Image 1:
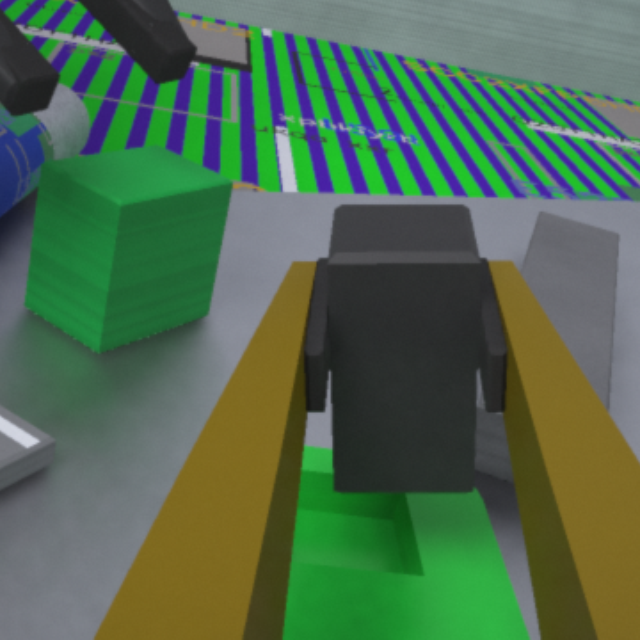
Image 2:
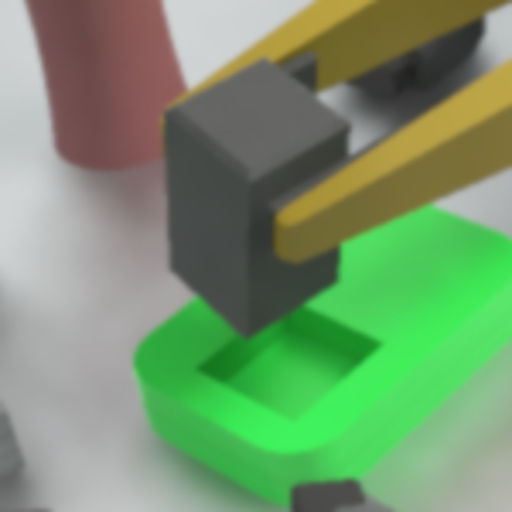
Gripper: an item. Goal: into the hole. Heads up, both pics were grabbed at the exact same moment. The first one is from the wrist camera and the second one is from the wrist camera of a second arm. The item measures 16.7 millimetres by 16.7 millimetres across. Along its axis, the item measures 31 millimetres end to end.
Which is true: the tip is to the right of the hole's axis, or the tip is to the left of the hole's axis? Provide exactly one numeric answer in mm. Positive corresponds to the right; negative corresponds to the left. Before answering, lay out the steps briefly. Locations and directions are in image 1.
Tip at [402, 457], hole at [342, 517]
Gap along the axis ≈ 10.7 mm
Pushed straight in, it lands at [383, 526]
Its miss has a component of 42.6 px to the right
Scale that way ≈ 7.72 px/mm
Offset = 42.6 / 7.72 = 5.5 mm
Answer: 5.5
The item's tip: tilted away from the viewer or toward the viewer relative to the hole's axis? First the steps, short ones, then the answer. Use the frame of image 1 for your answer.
If it were straight, the item would be seen about 58° from end-on
It's seen about 56° from end-on
Its top leans 58 - 56 = 2° toward the viewer, so its tip points away from the viewer
Answer: Away
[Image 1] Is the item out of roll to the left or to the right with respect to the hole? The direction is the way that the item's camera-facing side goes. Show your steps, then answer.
Across its tip, its midline runs from [344, 457] to [461, 457]
Matched to the hole, that would run from [344, 461] to [460, 453]
So it's rolled about 7° to the left
Answer: Left
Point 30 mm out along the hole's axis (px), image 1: [394, 313]
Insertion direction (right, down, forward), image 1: [-0.22, 0.92, 0.33]
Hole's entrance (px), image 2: [289, 356]
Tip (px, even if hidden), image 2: [253, 281]
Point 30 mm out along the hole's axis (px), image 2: [257, 183]
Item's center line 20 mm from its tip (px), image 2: [256, 177]
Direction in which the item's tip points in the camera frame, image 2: [-0.03, 0.67, 0.74]
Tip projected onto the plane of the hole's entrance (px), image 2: [265, 338]
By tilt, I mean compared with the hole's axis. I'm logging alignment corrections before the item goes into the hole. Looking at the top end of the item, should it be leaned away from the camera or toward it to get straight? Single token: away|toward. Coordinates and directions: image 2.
away
